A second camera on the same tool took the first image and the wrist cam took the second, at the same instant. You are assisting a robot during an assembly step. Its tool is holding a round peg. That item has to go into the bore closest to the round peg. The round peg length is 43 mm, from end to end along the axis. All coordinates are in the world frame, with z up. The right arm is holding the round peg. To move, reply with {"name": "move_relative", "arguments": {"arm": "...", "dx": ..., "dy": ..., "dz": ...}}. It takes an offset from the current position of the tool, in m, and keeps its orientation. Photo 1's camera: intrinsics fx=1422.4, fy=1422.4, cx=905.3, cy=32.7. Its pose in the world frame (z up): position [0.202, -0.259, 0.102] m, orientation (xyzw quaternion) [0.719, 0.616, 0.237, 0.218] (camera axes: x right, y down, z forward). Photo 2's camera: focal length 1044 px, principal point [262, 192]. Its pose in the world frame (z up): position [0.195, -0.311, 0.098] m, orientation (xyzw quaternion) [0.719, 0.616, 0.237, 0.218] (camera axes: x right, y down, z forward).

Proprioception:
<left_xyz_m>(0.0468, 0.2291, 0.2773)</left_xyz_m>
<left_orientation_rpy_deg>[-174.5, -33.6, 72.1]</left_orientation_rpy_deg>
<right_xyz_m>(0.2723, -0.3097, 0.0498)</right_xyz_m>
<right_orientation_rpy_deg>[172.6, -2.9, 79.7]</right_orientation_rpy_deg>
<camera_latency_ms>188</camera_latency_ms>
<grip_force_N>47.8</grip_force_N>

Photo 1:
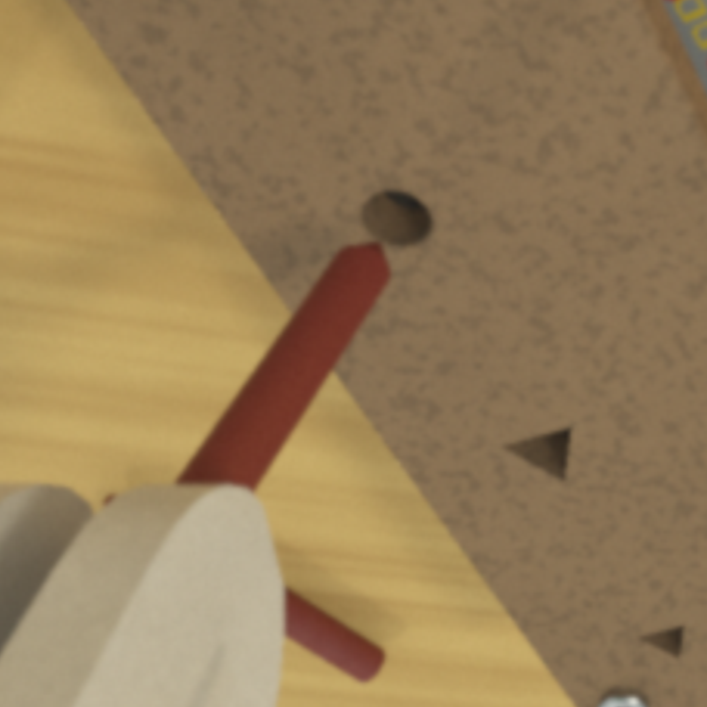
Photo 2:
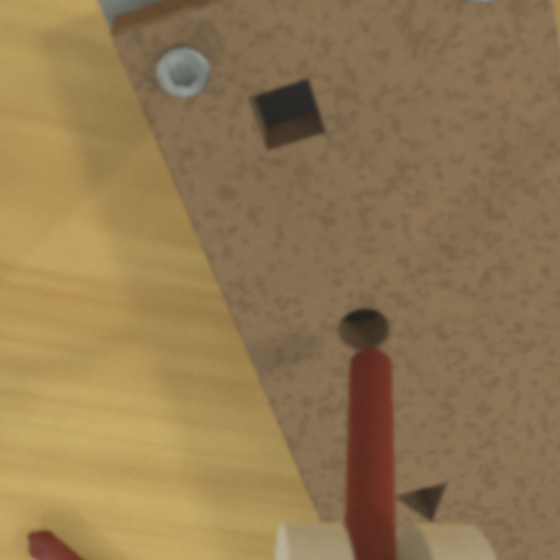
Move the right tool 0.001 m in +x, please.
{"name": "move_relative", "arguments": {"arm": "right", "dx": 0.0010, "dy": 0.0000, "dz": 0.0000}}

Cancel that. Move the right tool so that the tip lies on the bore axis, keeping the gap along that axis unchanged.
{"name": "move_relative", "arguments": {"arm": "right", "dx": 0.0012, "dy": -0.0003, "dz": 0.0002}}
